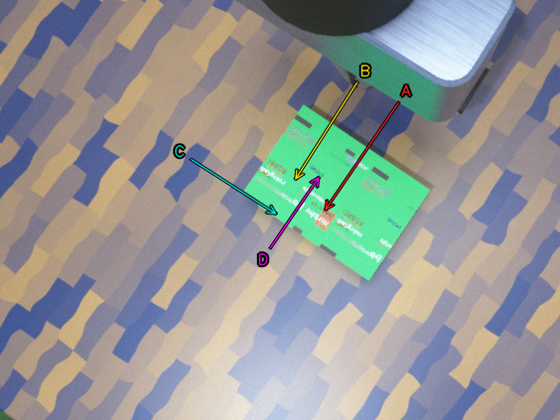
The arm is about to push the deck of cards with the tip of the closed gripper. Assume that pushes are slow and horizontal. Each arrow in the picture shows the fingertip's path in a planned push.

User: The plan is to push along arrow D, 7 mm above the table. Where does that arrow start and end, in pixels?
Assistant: From (270, 247) to (318, 177)

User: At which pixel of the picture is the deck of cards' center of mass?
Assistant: (337, 194)

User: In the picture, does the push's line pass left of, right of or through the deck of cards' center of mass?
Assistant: Left of it

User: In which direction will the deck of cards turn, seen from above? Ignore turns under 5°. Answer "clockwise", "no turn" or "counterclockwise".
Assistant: clockwise
